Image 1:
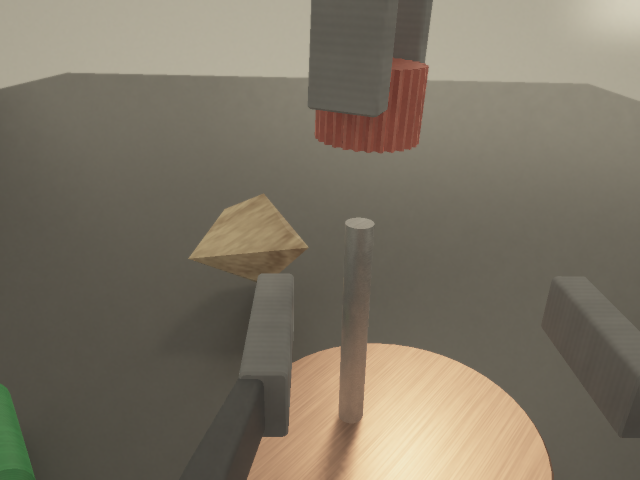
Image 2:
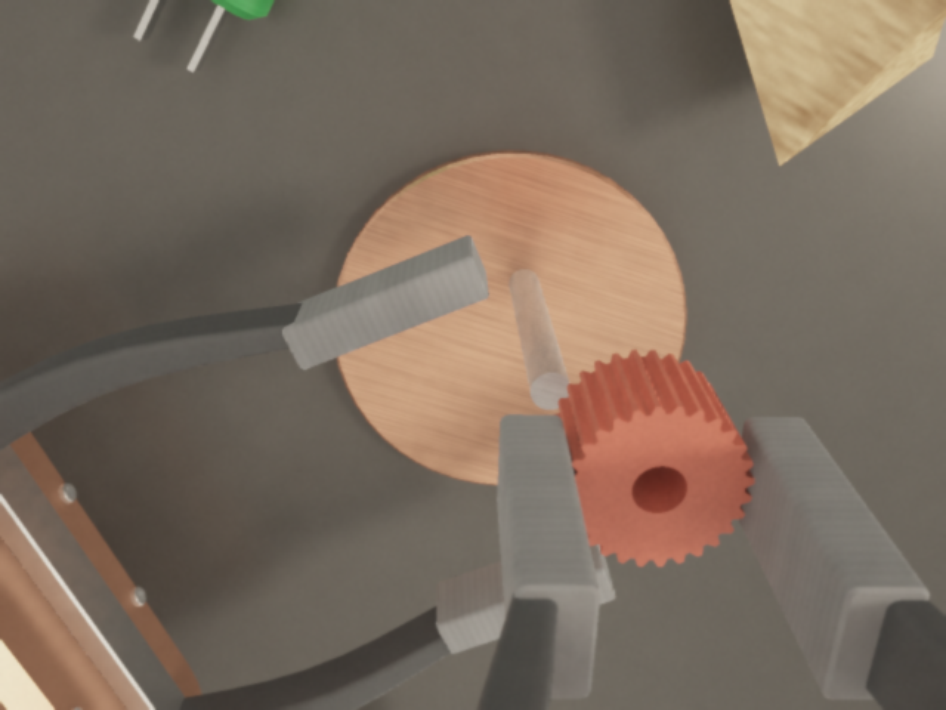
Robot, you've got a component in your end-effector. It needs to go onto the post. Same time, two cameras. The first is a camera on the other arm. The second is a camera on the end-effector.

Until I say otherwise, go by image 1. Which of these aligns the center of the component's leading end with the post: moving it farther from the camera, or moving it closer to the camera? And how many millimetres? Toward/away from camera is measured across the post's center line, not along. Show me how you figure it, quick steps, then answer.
Image 1: leading end at (366, 138), post at (359, 223)
Image 2: leading end at (635, 425), post at (550, 391)
Let g be the gap along the axis, d the offset away from image 1's camera, and s the offset to the right in image 1
s ≈ 0.6 mm
In image 1 it looks 22.8 mm out along the axis: 0.92 g + 0.39 d = 22.8
In image 2 it looks 12.3 mm across the axis (right is positive): 1.0 d + 0.02 s = 12.3
Solving: g = 19.6 mm, d = 12.3 mm
=> 12.3 mm closer

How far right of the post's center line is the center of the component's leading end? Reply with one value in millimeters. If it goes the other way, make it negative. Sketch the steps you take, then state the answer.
Leading end at (366, 138), post at (359, 223)
Gap along the axis ≈ 19.5 mm
Pushed straight on, it lands at (363, 206)
Its miss has a component of 2.3 px right
Scale that way ≈ 3.68 px/mm
Offset = 2.3 / 3.68 = 0.6 mm
=> +0.6

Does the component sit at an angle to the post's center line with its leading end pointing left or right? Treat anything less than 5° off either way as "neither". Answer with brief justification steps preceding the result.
Leading end at (366, 138)
10 mm back along its center line: (369, 100)
If it were straight, that would be at (368, 100)
The difference has a component of 1.4 px right
At about 3.87 px/mm, that's 1.4 / 3.87 = 0.4 mm
Its rear end leans asin(0.4 / 10) = 2° that way, so its leading end points left
=> neither

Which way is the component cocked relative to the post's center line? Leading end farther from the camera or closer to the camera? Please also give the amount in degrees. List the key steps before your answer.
If it were straight, the component would be seen about 77° from end-on
It's seen about 76° from end-on
Its rear end leans 77 - 76 = 1° closer to the camera, so its leading end points farther from the camera
=> 1° farther
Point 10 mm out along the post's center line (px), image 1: (361, 186)
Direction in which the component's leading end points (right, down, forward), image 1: [-0.05, 0.90, 0.44]
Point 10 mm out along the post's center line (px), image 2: (556, 415)
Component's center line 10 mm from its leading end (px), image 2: (647, 456)
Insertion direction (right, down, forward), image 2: [-0.02, -0.38, 0.92]
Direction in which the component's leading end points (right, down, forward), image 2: [-0.02, -0.42, 0.91]
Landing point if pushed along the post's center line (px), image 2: (615, 377)

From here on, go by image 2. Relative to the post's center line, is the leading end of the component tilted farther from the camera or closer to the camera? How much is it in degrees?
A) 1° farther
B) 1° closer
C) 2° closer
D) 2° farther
C

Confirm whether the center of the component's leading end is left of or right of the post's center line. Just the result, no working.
Right

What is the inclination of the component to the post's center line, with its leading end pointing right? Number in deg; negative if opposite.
+1
